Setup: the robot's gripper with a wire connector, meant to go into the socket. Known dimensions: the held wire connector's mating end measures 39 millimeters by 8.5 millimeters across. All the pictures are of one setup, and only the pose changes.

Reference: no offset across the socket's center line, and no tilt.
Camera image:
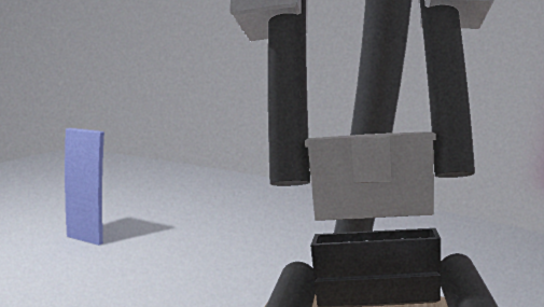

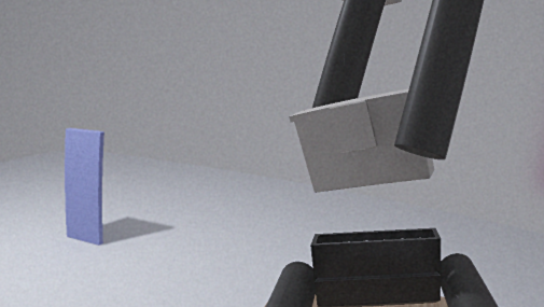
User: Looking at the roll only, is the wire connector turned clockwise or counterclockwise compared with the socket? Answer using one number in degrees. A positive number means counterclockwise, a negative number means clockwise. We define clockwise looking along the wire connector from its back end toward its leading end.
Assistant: -19
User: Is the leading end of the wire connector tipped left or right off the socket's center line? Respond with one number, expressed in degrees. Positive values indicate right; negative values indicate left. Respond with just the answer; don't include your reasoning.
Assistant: 10
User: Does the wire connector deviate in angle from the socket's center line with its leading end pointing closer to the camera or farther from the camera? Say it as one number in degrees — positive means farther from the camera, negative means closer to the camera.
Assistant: 6
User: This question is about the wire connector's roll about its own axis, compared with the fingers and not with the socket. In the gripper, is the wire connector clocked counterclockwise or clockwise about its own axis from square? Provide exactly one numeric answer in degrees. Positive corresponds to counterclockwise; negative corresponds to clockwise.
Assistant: 32
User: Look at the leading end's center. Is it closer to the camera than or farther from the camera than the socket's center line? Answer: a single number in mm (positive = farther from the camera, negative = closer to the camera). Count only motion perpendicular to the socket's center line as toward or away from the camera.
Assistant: -3.3
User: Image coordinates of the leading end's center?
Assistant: (372, 181)
